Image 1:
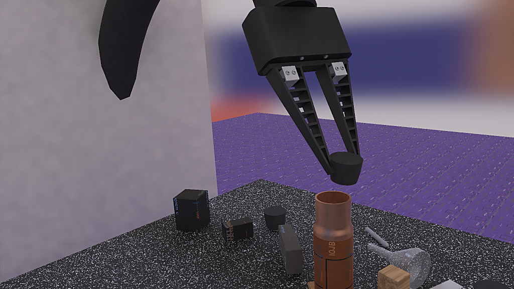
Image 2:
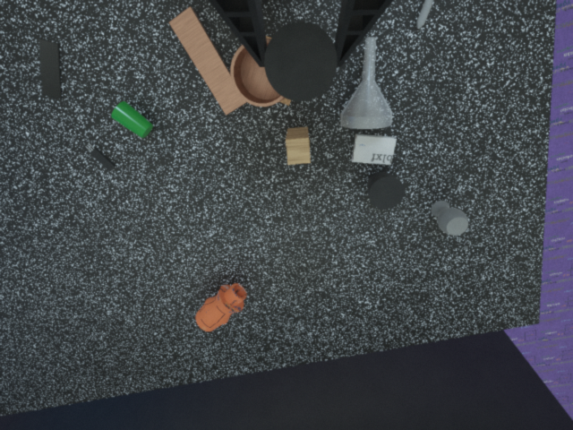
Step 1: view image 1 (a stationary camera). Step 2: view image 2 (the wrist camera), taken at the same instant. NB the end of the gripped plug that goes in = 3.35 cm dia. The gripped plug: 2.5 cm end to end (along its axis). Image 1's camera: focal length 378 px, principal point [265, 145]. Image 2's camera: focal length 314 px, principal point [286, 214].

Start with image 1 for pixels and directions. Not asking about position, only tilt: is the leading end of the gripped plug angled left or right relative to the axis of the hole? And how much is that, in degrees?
6 deg left
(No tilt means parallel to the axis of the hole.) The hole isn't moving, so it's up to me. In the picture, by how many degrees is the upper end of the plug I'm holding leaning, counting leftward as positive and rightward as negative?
-6°
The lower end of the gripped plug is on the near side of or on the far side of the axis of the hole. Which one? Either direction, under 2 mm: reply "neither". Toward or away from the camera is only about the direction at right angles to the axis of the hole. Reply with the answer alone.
Far side
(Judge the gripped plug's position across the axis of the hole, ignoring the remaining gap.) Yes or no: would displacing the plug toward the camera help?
Yes
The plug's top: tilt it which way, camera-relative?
Away from the camera.
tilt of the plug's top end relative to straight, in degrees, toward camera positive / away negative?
+6°
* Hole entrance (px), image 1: [332, 197]
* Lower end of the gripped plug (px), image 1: [343, 179]
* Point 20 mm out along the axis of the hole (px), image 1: [332, 179]
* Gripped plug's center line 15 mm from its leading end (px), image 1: [345, 166]
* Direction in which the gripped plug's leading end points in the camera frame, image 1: [-0.03, 0.93, 0.36]
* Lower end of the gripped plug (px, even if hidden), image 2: [300, 56]
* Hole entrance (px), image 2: [261, 73]
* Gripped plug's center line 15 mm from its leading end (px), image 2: [300, 60]
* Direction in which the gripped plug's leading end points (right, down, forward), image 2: [0.03, -0.56, 0.83]
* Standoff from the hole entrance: 1.2 cm
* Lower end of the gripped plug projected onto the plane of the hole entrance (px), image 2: [300, 57]
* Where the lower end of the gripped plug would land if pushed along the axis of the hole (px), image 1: [343, 189]
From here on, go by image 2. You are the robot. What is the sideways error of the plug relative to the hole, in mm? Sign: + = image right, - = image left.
+23 mm
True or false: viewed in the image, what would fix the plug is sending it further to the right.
False
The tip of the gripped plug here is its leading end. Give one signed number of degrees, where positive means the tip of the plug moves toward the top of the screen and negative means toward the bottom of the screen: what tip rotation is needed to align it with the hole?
-9
